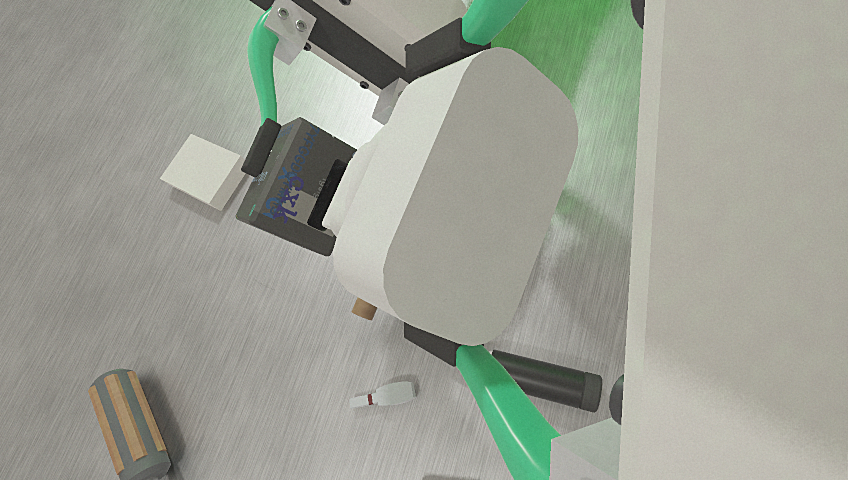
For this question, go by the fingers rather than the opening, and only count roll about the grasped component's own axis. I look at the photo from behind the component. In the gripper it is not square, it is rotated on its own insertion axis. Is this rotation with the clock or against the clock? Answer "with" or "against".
with
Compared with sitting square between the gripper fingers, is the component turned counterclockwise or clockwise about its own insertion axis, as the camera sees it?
Clockwise
